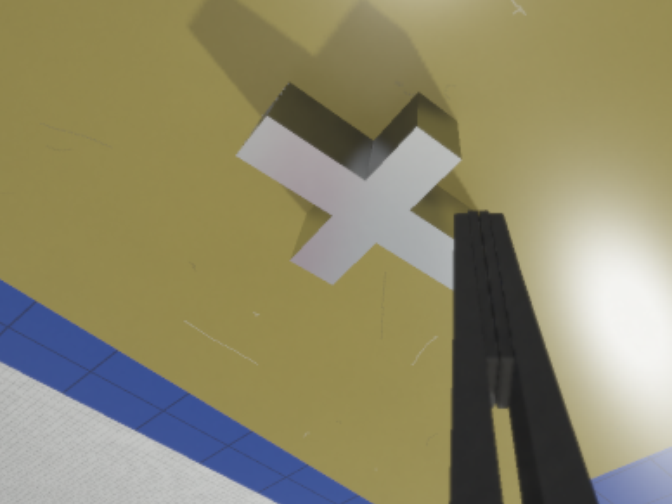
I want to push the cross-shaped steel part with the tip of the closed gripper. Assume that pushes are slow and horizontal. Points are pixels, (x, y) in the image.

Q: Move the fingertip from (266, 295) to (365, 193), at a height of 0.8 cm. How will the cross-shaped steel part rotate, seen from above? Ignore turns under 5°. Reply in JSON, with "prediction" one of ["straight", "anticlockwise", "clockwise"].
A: {"prediction": "straight"}
